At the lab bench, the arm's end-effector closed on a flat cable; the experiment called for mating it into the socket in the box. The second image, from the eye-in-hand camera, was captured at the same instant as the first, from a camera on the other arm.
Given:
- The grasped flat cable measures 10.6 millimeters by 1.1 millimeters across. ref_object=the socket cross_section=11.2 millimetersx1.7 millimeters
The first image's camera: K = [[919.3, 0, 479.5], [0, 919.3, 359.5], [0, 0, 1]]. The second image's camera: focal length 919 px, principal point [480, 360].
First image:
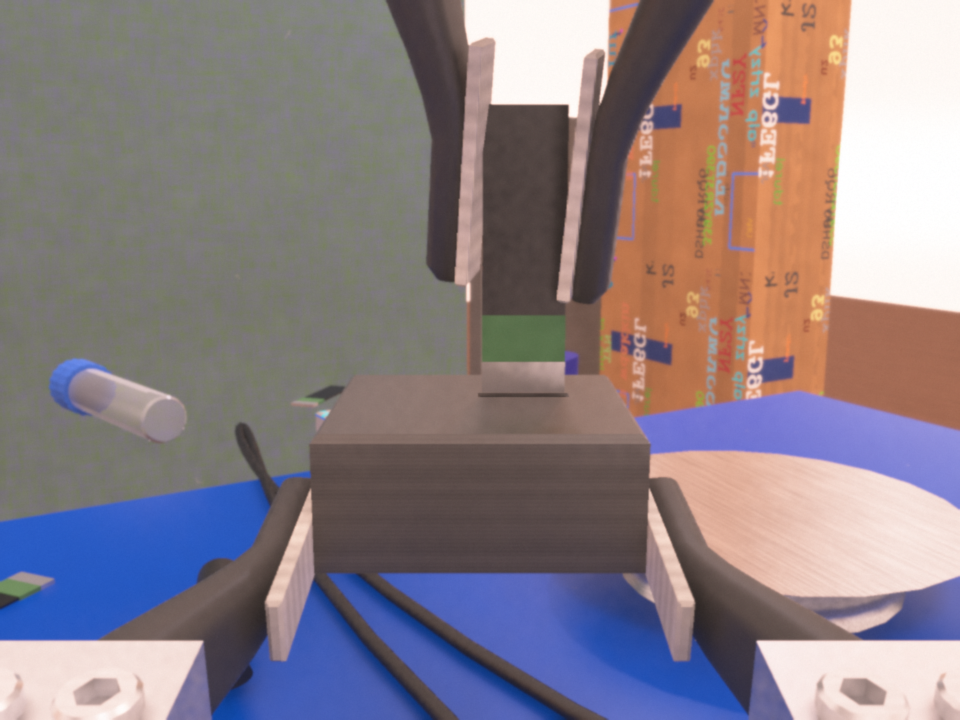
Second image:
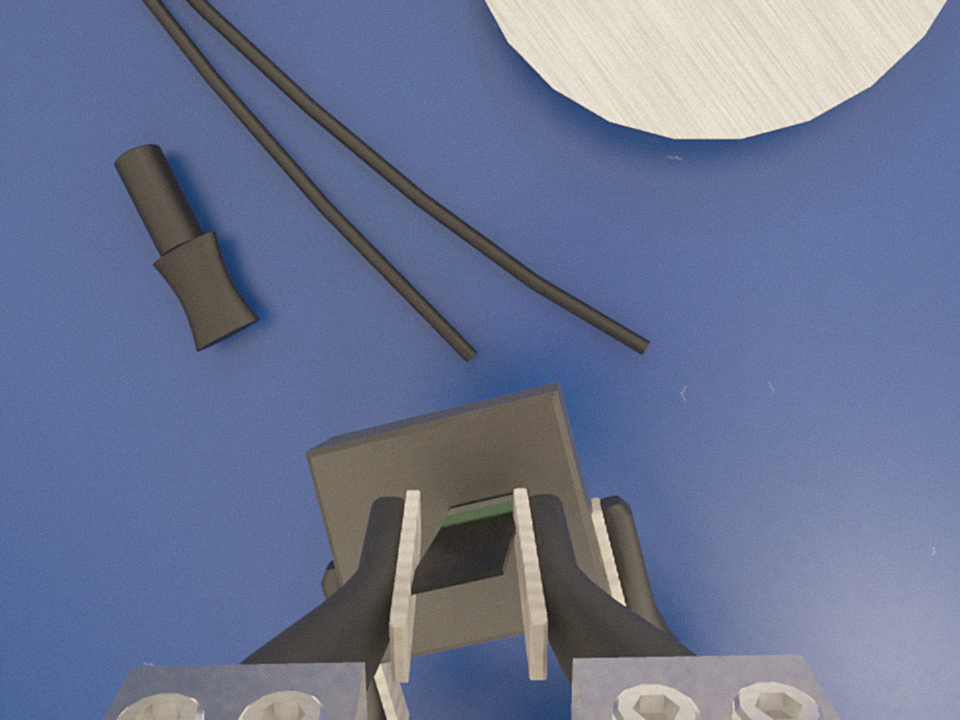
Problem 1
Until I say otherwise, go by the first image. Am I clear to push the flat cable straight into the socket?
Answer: Yes. It's lined up and straight, so guide it straight in.
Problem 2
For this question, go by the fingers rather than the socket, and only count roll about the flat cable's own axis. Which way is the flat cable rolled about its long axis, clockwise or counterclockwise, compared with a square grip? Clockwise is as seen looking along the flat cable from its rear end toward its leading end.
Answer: counterclockwise
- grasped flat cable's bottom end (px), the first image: [523, 391]
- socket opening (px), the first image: [523, 395]
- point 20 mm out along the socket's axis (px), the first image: [524, 240]
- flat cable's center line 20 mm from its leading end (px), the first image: [524, 236]
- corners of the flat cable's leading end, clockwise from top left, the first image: [482, 390], [563, 390], [564, 392], [482, 392]
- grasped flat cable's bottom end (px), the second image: [488, 504]
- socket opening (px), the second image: [489, 505]
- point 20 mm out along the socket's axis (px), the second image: [472, 542]
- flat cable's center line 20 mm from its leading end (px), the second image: [471, 541]
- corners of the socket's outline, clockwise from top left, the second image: [449, 508], [526, 490], [529, 502], [452, 519]
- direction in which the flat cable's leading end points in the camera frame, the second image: [0.11, -0.07, 0.99]
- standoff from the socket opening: 0.5 mm
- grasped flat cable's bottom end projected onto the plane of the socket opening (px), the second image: [488, 503]
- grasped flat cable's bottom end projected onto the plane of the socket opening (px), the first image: [523, 394]
